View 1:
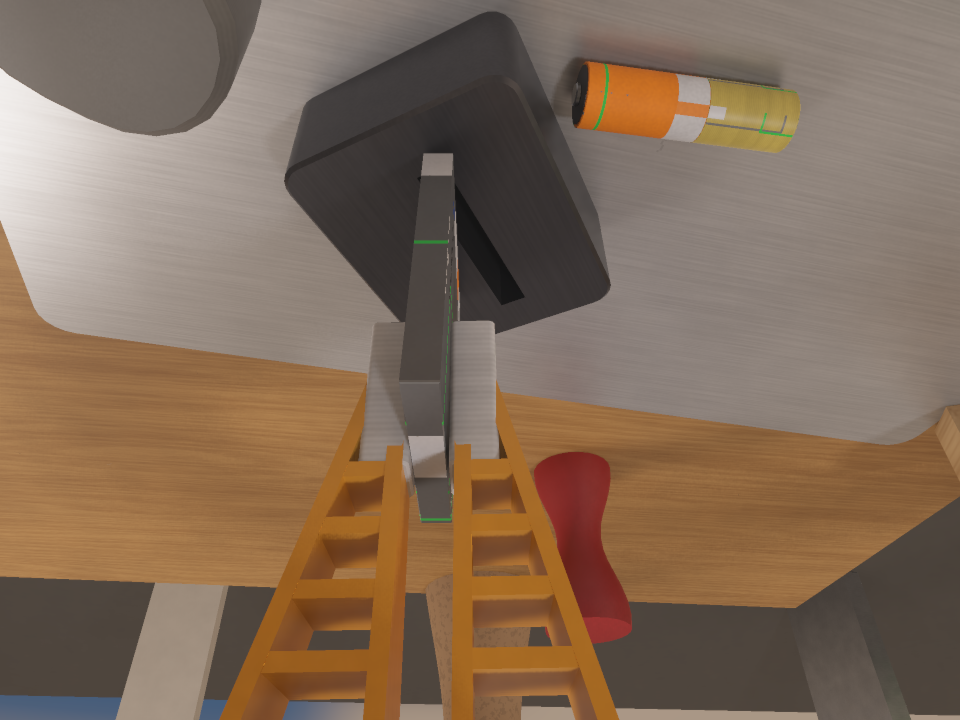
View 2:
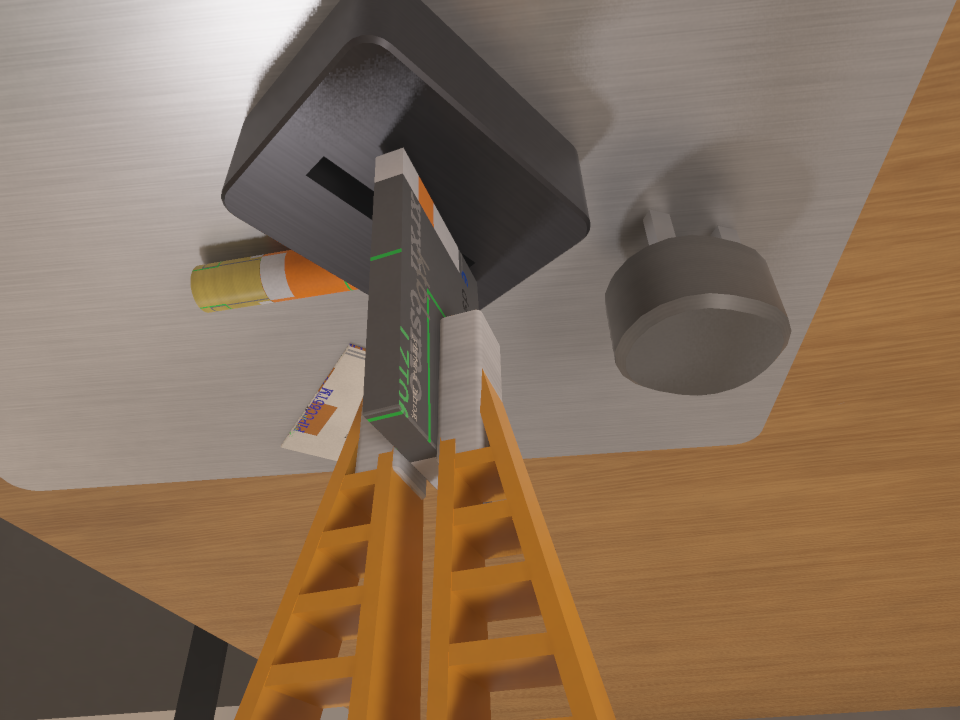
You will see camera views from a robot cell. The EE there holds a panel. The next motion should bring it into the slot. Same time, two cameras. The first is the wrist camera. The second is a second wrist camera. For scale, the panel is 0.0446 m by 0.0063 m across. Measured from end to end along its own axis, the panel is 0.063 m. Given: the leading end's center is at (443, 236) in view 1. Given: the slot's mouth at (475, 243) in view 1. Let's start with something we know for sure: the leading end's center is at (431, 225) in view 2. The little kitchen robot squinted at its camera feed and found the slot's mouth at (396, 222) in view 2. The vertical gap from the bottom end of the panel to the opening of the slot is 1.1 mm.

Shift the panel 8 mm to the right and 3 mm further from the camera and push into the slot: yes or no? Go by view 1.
No. Tilt the panel's tail end 2.4° further from the camera, pivoting on its leading end. Twist it 25.2° anticlockwise, as seen from its tail end. Then make that move, and push it straight in.
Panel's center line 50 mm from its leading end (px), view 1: (432, 404)
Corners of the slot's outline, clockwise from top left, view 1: (416, 177), (444, 166), (525, 297), (501, 305)
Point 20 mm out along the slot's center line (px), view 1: (476, 303)
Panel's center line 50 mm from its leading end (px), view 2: (435, 409)
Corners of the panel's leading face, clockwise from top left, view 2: (375, 156), (403, 147), (476, 281), (454, 288)
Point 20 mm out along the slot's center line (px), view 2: (391, 284)
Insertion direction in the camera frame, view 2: [-0.02, -0.80, 0.60]
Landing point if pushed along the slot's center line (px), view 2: (431, 222)
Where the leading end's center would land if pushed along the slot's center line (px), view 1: (443, 233)
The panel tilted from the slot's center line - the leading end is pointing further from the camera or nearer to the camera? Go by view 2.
Nearer
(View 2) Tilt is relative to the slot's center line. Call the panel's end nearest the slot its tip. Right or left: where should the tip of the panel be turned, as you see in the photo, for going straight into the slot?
right
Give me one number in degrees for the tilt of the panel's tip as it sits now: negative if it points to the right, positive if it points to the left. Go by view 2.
+1.9°
